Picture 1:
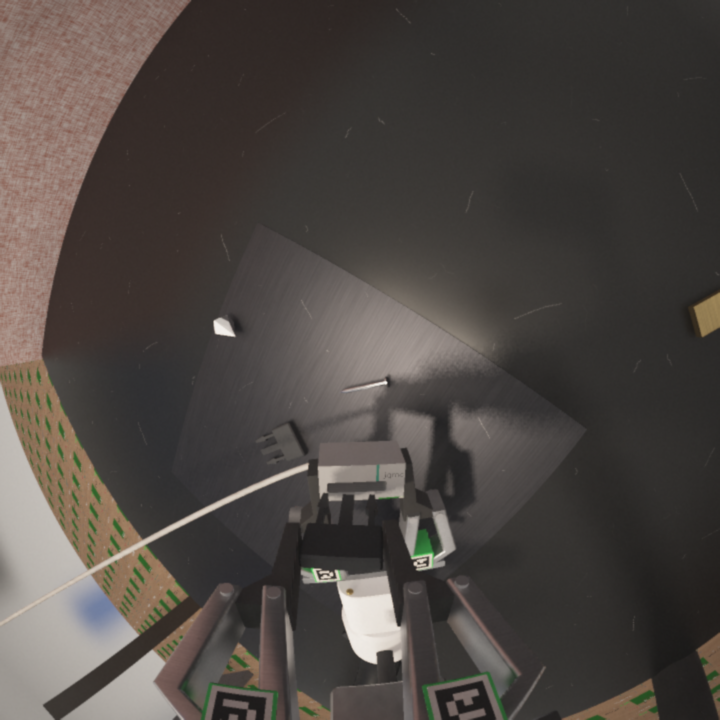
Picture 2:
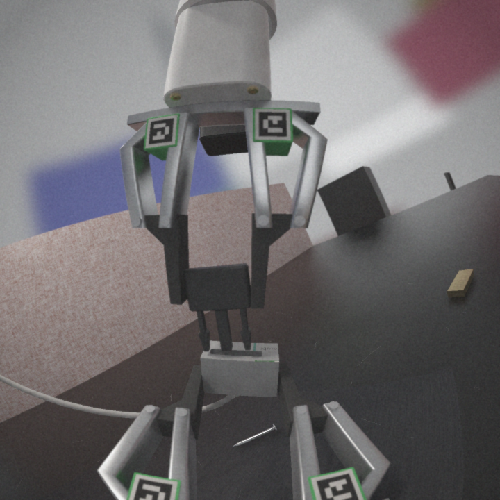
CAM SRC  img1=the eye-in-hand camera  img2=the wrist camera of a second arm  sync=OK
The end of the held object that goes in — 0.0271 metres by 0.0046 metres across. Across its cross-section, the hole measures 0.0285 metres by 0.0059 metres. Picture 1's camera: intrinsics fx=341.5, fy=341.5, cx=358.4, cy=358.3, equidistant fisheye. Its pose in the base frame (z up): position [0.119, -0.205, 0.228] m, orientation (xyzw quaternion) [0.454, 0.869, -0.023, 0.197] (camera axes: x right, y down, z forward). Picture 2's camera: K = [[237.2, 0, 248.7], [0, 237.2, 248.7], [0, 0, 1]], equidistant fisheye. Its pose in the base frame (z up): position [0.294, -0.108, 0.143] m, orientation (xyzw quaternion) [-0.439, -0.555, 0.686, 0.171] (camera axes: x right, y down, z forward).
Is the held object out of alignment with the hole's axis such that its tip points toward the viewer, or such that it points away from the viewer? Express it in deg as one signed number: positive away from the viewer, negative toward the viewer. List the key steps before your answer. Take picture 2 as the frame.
If it were straight, the held object would be seen about 60° from end-on
It's seen about 61° from end-on
Its rear end leans 61 - 60 = 1° away from the viewer, so its tip points toward the viewer
Answer: -1

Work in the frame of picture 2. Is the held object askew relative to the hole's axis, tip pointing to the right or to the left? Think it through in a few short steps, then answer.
Tip at (227, 349)
30 mm back along its center line: (218, 295)
If it were straight, that would be at (226, 295)
The difference has a component of 7.1 px to the left
At about 2.07 px/mm, that's 7.1 / 2.07 = 3.4 mm
Its rear end leans asin(3.4 / 30) = 7° that way, so its tip points to the right
Answer: right

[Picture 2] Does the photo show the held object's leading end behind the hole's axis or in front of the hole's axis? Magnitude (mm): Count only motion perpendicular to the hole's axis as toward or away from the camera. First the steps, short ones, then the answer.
Picture 2: tip at (227, 349), hole at (236, 352)
Picture 1: tip at (348, 497), hole at (356, 487)
Let g be the gap along the axis, d the offset away from picture 2's camera, and s the offset to the right in picture 2
s ≈ -4.5 mm
In picture 2 it looks 2.0 mm out along the axis: 0.86 g + 0.52 d + 0.01 s = 2.0
In picture 1 it looks 4.6 mm out along the axis: 0.57 g - 0.82 d - 0.05 s = 4.6
Solving: g = 3.9 mm, d = -2.6 mm
Answer: 2.6 mm in front
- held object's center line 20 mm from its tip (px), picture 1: (345, 524)
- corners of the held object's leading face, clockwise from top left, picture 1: (322, 492), (374, 494), (374, 502), (323, 500)
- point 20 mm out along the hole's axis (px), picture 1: (359, 512)
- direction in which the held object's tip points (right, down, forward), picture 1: [0.05, -0.23, 0.97]
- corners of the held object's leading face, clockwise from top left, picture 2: (205, 347), (250, 345), (250, 350), (203, 351)
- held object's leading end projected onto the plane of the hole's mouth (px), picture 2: (227, 355)
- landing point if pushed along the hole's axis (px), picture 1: (348, 492)

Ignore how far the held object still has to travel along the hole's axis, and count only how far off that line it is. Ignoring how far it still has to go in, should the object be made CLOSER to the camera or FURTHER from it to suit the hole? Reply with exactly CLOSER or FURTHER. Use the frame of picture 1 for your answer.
CLOSER

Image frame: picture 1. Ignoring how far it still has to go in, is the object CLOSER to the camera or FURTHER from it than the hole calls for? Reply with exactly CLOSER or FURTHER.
FURTHER
